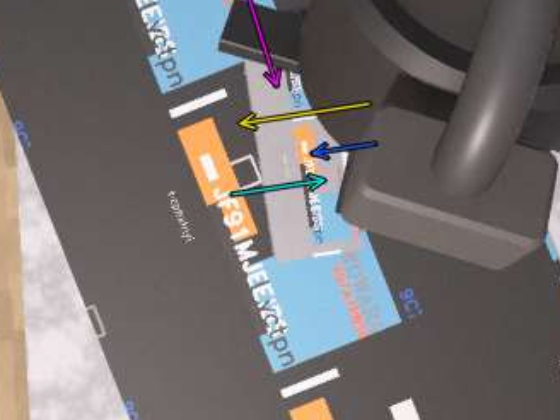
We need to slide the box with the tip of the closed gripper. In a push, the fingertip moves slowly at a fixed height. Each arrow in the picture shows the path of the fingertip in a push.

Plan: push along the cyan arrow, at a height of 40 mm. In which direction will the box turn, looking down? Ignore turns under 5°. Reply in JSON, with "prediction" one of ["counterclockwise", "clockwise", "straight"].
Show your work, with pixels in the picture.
The push goes from (231, 194) to (323, 180).
In the picture, it goes mostly right.
The center of mass is at (300, 154).
The push's line passes below the center of mass.
Pushing right, below the center of mass, turns it counterclockwise.
Answer: {"prediction": "counterclockwise"}
